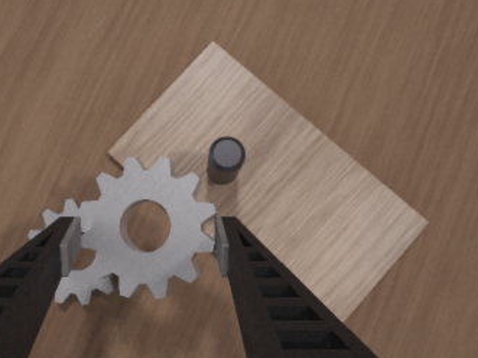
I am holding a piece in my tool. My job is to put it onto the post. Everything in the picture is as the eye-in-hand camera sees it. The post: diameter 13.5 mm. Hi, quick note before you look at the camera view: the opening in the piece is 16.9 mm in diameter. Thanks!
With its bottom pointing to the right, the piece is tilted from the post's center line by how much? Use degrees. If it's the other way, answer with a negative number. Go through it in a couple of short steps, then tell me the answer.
Bottom at (151, 226)
10 mm back along its center line: (143, 225)
If it were straight, that would be at (148, 225)
The difference has a component of 4.6 px to the left
At about 3.16 px/mm, that's 4.6 / 3.16 = 1.5 mm
Its top leans asin(1.5 / 10) = 9° that way, so its bottom points to the right
Answer: 9
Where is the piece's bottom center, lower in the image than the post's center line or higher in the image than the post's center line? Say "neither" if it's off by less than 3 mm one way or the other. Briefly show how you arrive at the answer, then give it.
Bottom at (151, 226), post at (227, 153)
Gap along the axis ≈ 10.6 mm
Pushed straight on, it lands at (153, 227)
Its miss has a component of 73.9 px toward the bottom of the picture
Scale that way ≈ 2.78 px/mm
Offset = 73.9 / 2.78 = 26.6 mm
Answer: Lower
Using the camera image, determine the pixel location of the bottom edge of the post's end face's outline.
(227, 166)
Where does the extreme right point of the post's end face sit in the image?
(241, 153)
